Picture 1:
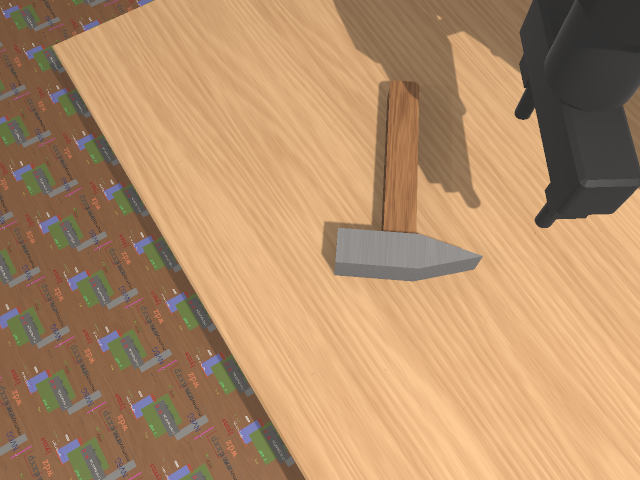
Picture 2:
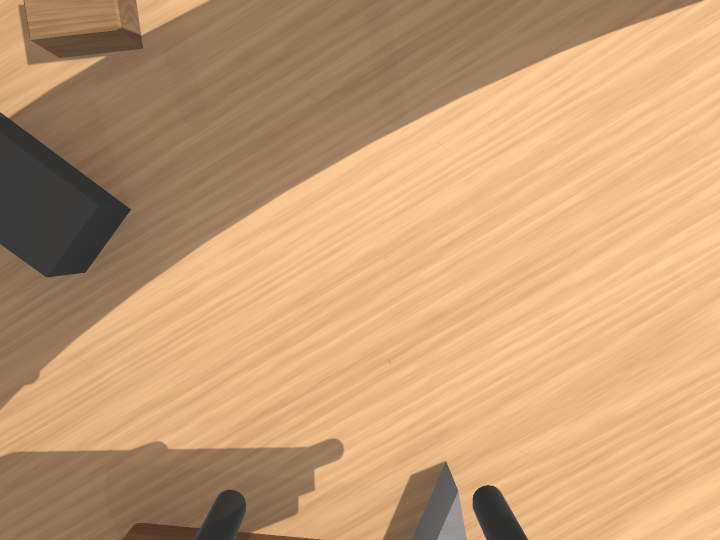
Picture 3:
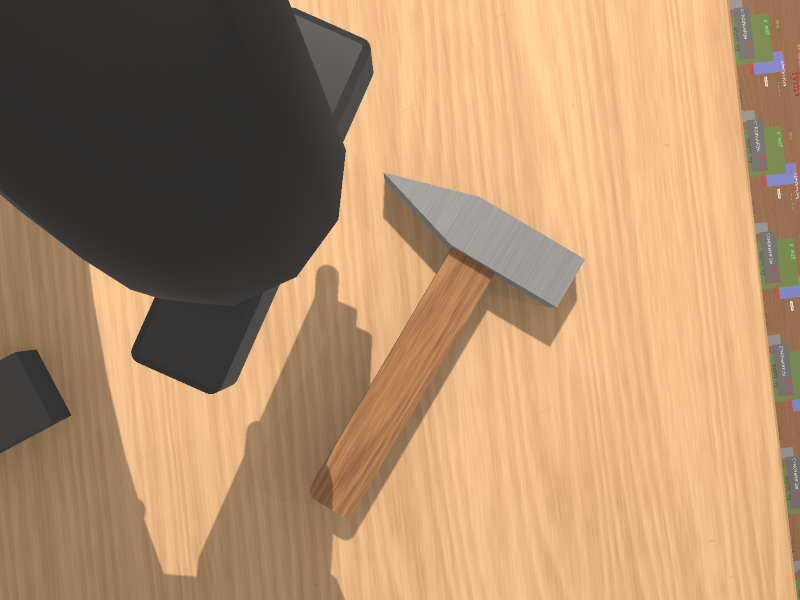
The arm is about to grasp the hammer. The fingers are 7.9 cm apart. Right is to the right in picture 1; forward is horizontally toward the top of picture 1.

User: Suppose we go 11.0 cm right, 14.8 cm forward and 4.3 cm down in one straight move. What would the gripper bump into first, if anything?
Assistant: Nothing
